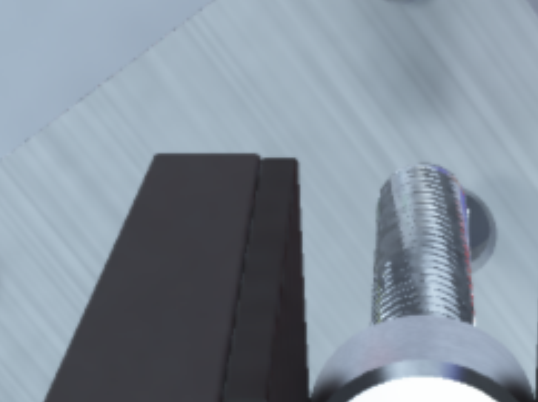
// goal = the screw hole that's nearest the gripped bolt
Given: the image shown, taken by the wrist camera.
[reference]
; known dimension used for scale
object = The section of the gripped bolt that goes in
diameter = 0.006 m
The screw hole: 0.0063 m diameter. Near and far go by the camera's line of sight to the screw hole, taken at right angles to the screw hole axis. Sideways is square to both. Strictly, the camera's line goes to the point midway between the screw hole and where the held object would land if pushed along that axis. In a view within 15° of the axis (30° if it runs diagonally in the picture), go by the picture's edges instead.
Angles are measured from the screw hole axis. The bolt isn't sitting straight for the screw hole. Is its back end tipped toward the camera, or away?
Toward

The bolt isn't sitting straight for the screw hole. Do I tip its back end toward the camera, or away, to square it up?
Away

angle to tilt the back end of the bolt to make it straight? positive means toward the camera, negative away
-5°

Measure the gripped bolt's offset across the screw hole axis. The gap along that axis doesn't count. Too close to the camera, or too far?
Too close.

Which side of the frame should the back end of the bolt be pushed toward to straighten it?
Left
